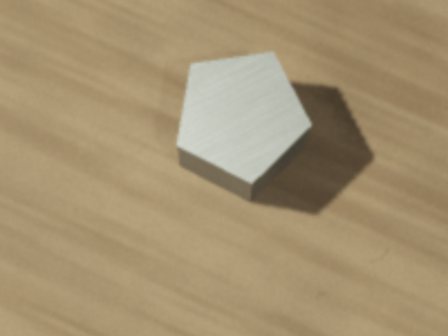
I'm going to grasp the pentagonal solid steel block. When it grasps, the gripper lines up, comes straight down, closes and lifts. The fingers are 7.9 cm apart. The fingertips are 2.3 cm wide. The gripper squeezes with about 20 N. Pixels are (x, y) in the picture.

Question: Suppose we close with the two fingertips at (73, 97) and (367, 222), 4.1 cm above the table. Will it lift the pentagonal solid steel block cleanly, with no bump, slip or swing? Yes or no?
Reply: No
